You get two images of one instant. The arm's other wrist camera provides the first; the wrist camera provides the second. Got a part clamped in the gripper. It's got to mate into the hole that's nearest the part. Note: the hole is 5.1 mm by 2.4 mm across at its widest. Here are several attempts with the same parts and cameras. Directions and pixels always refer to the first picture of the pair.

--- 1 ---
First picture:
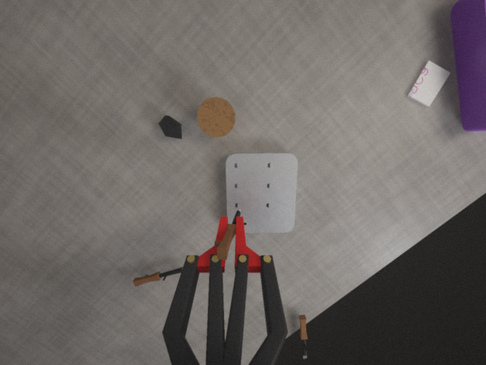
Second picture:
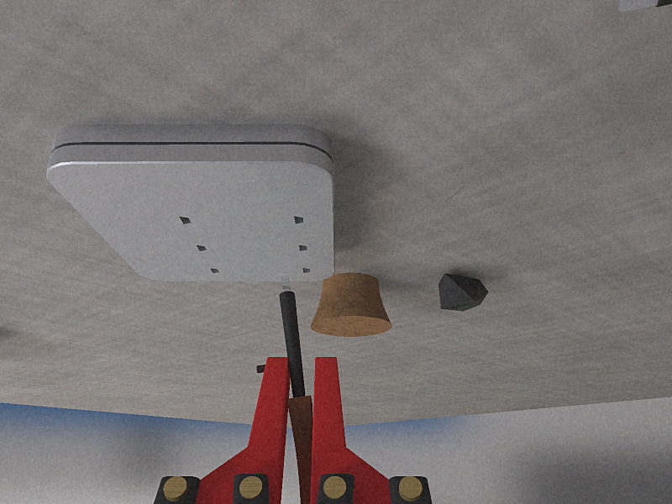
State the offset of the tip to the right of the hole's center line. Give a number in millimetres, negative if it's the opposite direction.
3.4

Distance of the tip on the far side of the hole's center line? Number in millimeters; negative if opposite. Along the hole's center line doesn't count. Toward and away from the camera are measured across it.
-0.9

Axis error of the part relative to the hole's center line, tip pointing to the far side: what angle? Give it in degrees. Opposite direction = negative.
-3

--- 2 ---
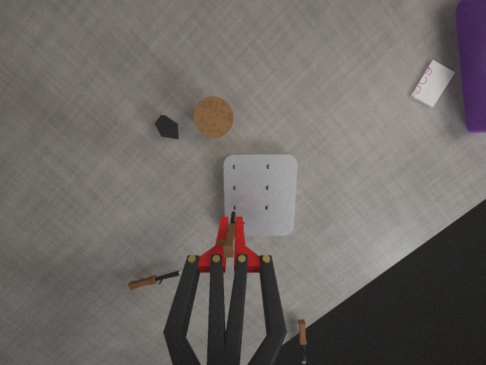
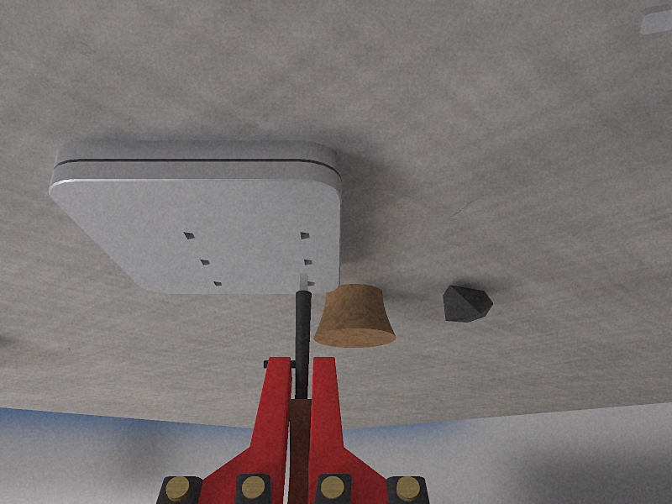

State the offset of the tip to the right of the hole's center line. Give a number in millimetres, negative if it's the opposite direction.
0.0

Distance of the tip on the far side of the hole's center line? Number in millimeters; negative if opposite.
0.0

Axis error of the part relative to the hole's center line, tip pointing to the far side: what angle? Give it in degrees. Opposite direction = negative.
0

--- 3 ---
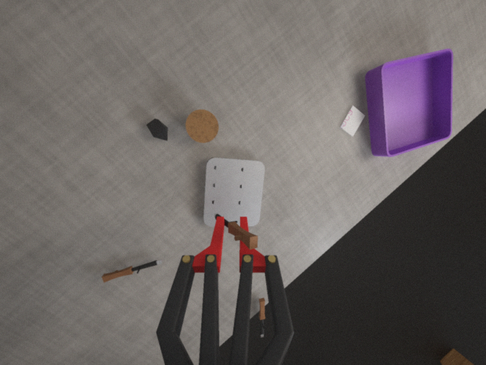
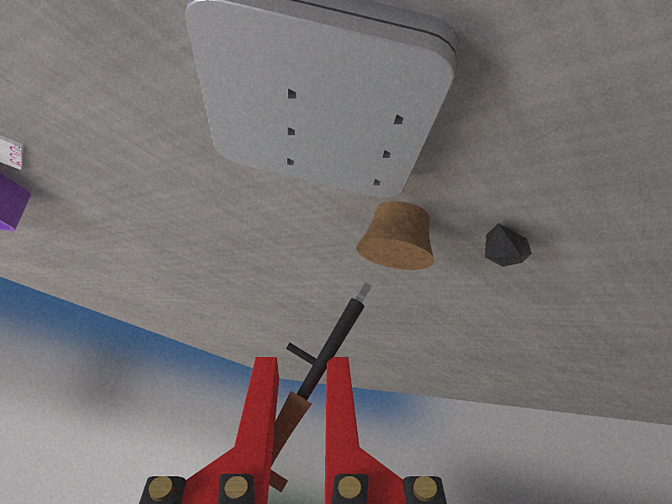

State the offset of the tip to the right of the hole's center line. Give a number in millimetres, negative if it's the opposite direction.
-0.7

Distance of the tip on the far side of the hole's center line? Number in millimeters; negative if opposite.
-2.5

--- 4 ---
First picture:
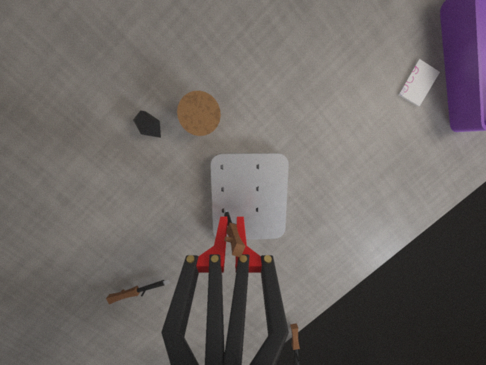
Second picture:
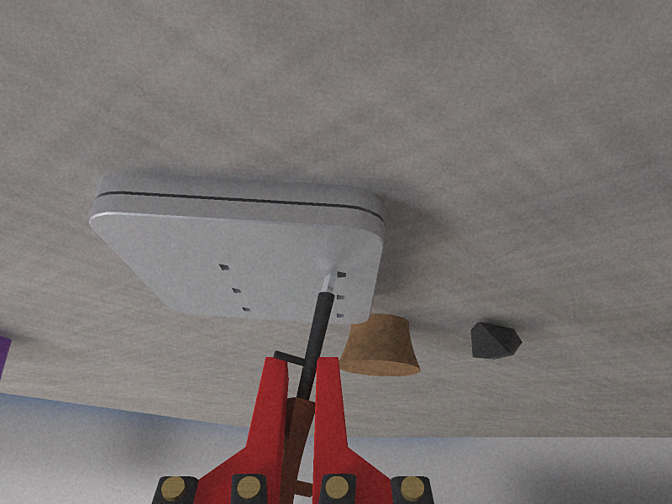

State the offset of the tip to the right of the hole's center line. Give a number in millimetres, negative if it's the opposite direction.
2.8

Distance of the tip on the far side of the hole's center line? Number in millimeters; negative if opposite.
1.1

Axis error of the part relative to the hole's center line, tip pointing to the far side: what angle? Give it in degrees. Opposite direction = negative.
1

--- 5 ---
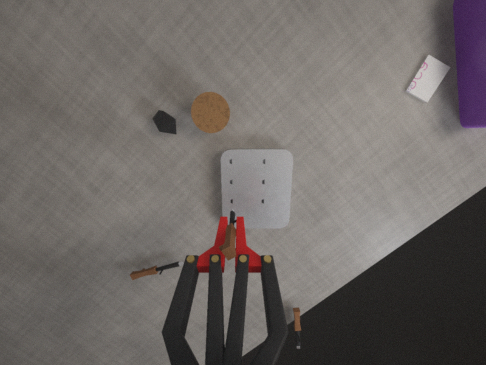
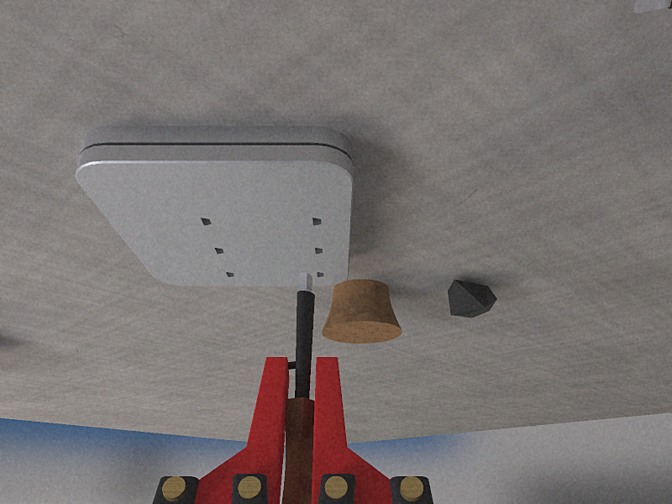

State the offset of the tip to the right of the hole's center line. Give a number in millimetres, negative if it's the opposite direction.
2.9

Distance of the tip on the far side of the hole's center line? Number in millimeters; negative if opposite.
2.5

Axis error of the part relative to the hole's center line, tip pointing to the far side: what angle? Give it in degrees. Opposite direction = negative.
0
